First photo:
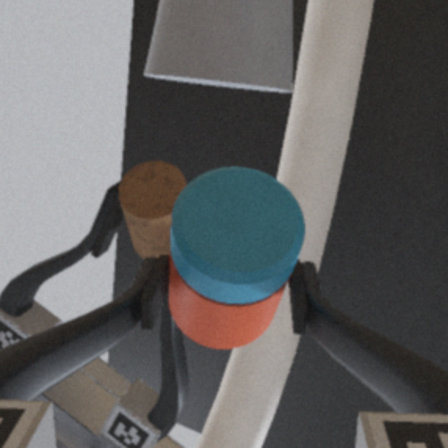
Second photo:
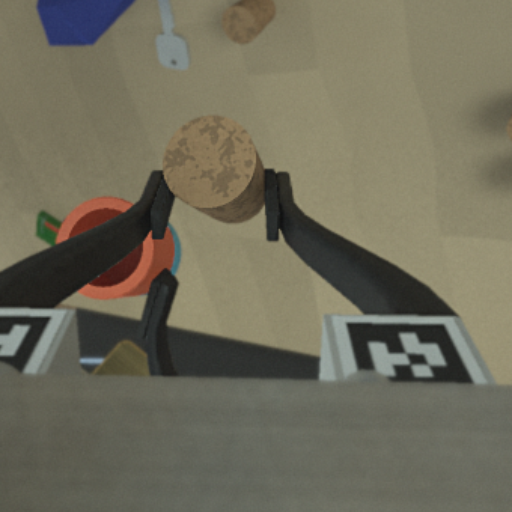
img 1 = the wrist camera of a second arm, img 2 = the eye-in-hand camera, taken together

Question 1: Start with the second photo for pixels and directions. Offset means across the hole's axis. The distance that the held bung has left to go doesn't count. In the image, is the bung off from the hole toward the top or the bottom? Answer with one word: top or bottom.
top
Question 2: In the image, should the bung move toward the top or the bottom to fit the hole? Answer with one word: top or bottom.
bottom
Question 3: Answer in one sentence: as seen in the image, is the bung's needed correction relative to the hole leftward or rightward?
Its needed correction is leftward.
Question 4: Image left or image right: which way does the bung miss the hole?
Image right
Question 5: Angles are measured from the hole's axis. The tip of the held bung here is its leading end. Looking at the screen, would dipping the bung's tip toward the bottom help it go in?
No
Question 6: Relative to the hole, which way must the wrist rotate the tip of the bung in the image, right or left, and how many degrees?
Left, 7 degrees
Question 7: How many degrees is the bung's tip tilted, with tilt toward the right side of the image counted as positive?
7°
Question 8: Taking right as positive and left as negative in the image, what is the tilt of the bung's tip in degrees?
7°
